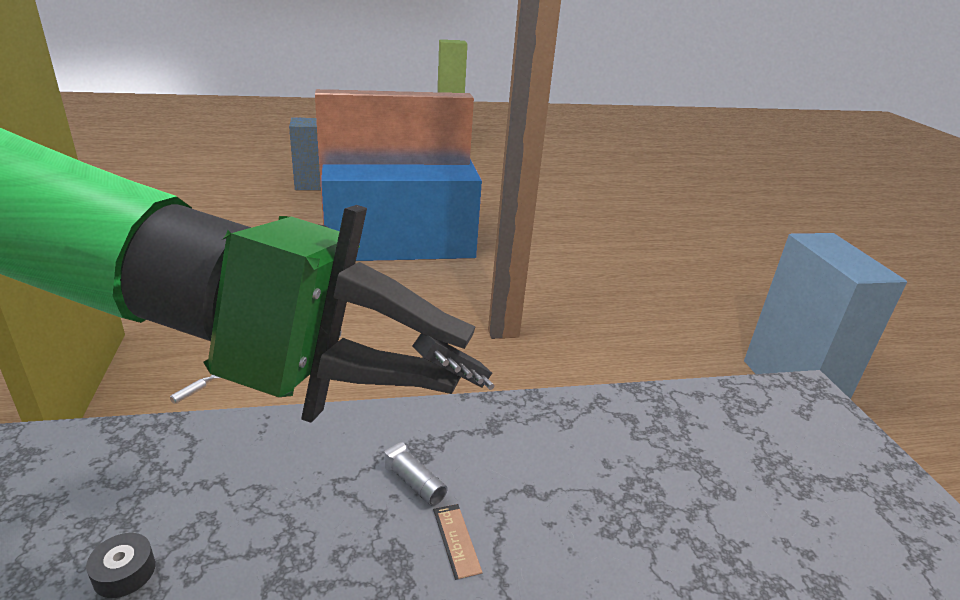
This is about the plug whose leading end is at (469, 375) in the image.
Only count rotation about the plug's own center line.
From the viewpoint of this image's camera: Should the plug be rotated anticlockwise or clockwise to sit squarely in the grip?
Anticlockwise
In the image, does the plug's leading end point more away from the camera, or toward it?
Toward
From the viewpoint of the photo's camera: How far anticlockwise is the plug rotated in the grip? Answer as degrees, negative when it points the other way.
-23.9
